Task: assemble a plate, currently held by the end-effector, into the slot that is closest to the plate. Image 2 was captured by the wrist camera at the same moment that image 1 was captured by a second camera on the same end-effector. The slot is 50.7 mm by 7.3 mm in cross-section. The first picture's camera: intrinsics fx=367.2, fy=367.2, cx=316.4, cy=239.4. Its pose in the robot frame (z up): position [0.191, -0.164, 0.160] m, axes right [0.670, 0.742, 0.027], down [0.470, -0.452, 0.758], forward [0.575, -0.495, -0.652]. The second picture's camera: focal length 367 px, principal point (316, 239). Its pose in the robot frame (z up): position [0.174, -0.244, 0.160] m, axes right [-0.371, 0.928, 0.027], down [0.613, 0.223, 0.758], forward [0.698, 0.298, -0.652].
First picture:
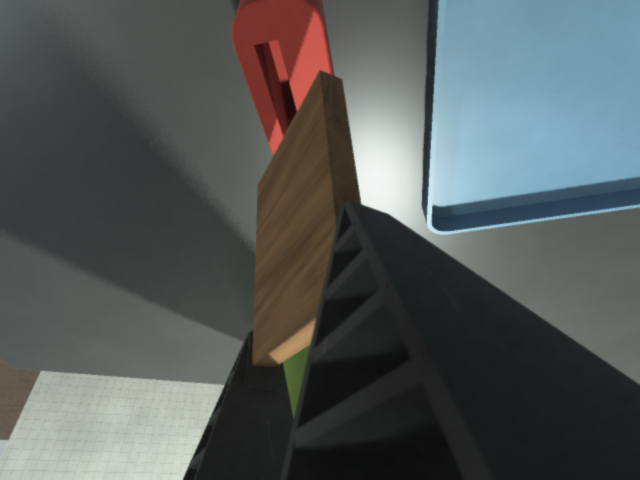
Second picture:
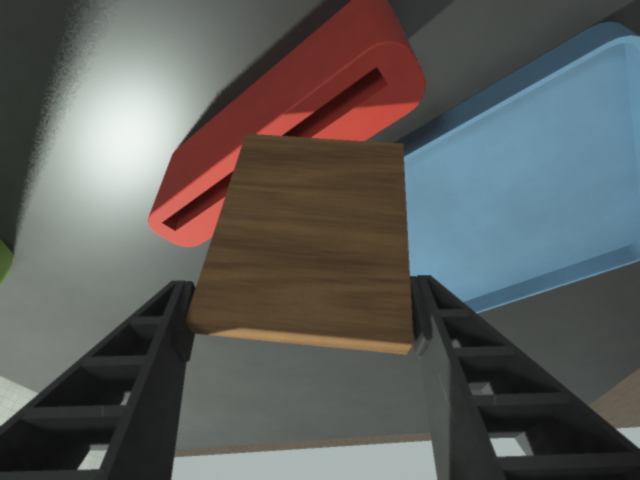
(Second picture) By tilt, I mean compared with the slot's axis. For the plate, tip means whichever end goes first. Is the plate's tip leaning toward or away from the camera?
It's leaning toward the camera.

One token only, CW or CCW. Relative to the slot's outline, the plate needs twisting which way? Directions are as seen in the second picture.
CCW

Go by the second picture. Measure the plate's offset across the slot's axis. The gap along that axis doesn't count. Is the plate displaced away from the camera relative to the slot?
Yes

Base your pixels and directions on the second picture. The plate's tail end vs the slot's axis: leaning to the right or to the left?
Left
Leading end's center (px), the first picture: (293, 139)
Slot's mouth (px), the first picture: (288, 119)
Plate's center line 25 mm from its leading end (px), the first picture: (296, 201)
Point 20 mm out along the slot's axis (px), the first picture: (286, 154)
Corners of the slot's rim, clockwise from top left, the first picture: (253, 45), (277, 39), (313, 174), (296, 177)
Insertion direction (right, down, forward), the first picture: [-0.03, -0.76, 0.65]
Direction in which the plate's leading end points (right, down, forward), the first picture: [-0.06, -0.85, 0.52]
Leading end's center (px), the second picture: (323, 146)
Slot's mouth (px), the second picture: (318, 121)
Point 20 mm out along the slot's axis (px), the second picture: (320, 156)
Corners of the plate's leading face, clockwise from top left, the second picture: (245, 133), (403, 143), (399, 159), (249, 149)
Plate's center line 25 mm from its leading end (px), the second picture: (315, 204)
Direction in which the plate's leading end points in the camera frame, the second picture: [0.10, -0.82, 0.57]
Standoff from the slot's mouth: 12.6 mm
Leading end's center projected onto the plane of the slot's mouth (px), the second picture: (322, 125)
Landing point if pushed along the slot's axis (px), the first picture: (294, 117)
